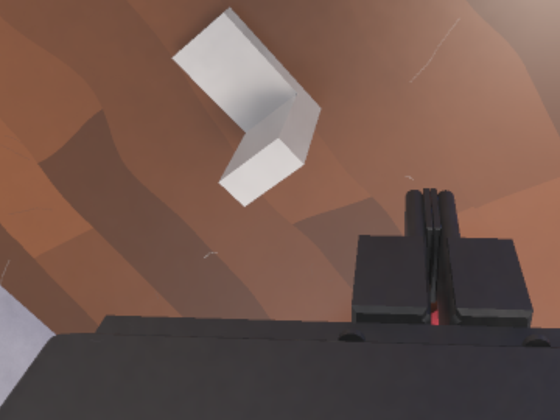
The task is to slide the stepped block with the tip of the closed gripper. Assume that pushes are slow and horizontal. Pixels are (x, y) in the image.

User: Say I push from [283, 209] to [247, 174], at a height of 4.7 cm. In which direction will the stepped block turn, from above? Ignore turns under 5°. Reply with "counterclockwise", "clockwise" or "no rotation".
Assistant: clockwise
